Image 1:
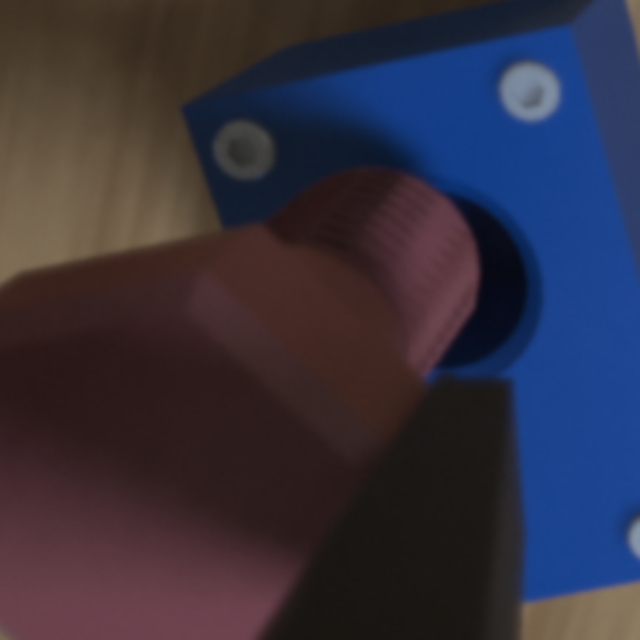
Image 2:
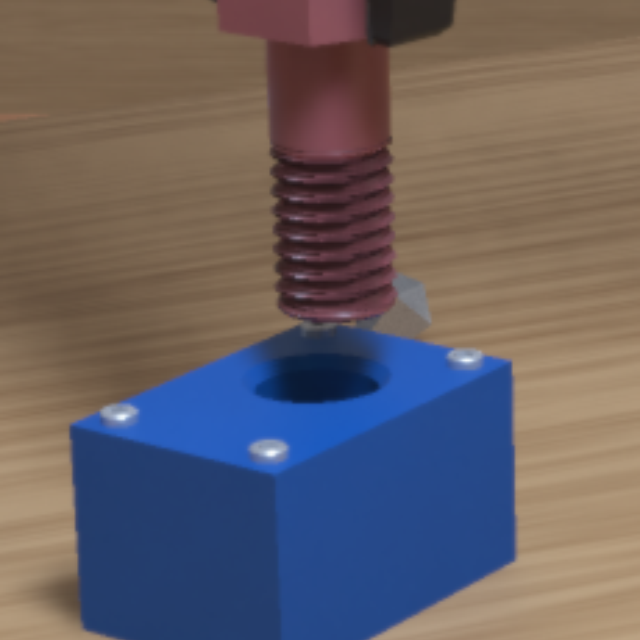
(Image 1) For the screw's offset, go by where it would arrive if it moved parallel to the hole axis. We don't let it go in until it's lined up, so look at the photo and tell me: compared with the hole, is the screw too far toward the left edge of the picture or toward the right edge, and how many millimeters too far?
Toward the left edge, 1.4 mm
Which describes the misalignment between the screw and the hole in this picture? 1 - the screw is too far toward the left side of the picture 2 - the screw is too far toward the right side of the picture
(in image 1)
1
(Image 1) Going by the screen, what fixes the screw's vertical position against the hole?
Bring it lower
